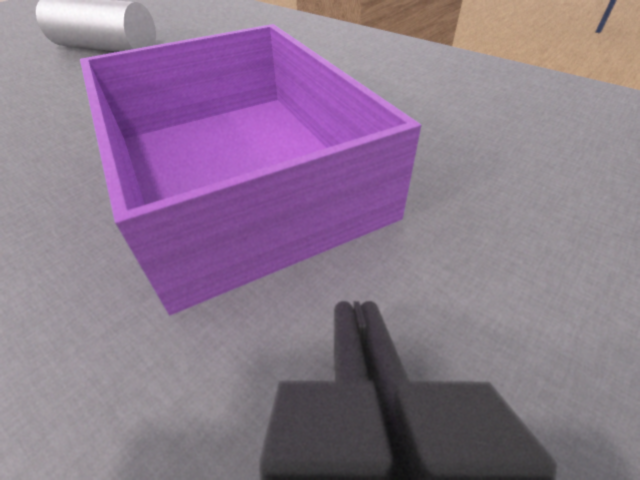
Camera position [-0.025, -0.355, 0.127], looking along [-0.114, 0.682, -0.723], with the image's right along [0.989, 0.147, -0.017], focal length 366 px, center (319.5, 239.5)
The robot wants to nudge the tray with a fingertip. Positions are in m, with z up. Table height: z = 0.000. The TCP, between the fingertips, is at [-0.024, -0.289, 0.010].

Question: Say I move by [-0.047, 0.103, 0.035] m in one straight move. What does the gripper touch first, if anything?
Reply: The tray
